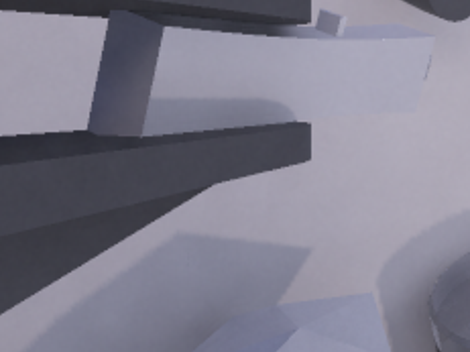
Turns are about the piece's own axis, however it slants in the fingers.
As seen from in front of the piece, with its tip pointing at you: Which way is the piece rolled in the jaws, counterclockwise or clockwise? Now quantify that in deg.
18.2 degrees counterclockwise
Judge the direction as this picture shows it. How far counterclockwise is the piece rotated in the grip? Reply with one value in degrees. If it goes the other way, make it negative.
-18.2
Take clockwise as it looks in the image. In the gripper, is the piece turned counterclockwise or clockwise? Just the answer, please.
clockwise
